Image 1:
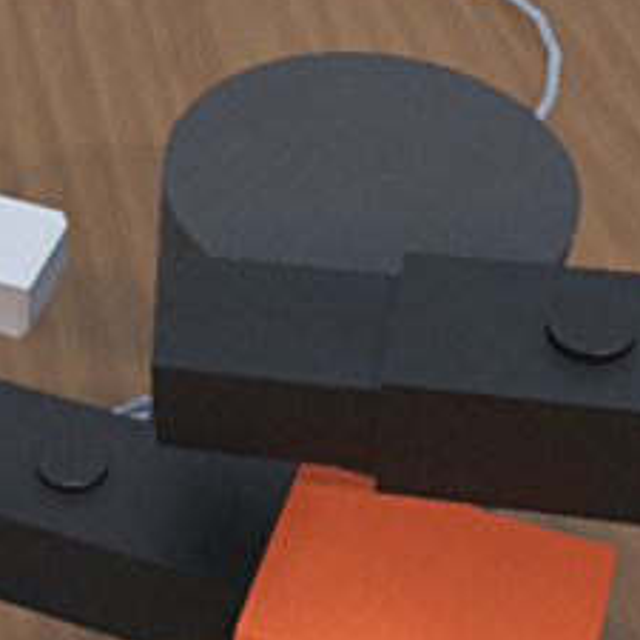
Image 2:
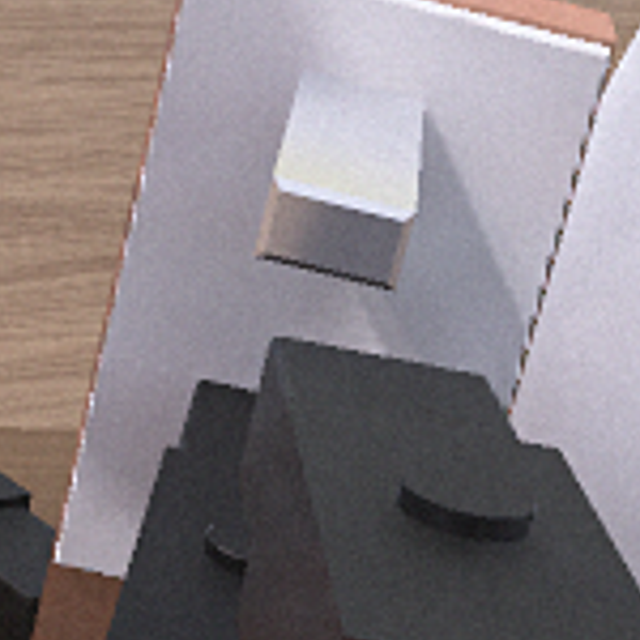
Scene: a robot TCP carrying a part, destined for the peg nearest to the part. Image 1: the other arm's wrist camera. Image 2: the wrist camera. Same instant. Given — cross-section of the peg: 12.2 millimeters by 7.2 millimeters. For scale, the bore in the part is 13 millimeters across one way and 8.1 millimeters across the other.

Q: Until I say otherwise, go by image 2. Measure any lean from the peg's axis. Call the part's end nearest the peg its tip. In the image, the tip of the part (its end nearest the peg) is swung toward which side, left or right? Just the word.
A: left

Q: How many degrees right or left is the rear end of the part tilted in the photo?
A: 7° right.

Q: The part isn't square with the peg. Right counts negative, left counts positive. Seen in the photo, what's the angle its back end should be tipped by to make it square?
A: 7°

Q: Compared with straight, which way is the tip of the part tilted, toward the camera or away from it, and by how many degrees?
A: Away from the camera, 5°

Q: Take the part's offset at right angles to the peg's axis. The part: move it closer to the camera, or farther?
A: Closer

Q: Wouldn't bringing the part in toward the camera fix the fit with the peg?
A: Yes

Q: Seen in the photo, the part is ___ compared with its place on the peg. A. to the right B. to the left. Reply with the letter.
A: A
